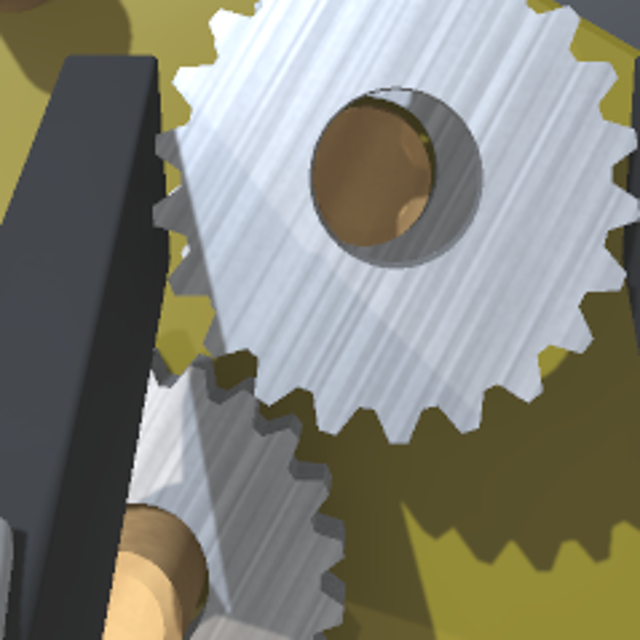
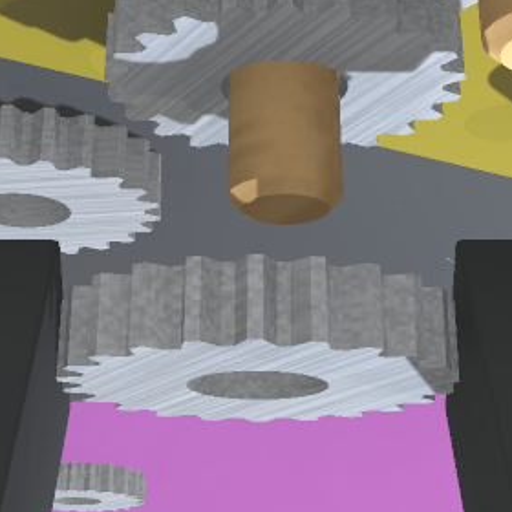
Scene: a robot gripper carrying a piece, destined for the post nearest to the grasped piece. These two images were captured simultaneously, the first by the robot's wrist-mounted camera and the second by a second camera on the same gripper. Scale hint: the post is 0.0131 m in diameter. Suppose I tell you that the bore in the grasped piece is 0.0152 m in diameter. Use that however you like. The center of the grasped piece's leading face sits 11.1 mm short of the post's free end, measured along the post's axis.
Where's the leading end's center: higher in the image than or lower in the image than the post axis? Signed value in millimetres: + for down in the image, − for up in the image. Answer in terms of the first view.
-0.8

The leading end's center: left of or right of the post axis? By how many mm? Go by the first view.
Right, 3.0 mm

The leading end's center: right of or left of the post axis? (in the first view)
Right

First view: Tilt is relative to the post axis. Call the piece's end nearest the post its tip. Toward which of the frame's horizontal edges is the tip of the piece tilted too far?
Toward the bottom edge

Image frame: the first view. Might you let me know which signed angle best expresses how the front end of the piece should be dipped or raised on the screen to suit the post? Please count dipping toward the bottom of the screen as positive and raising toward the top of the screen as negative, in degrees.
-2°
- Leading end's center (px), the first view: [395, 175]
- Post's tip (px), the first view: [364, 177]
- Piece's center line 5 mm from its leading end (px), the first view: [396, 176]
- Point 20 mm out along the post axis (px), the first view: [360, 190]
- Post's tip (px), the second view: [285, 209]
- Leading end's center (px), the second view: [258, 309]
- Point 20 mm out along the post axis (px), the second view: [286, 391]
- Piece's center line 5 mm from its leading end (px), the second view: [257, 356]
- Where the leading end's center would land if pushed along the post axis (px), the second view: [258, 212]
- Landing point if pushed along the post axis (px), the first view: [395, 169]
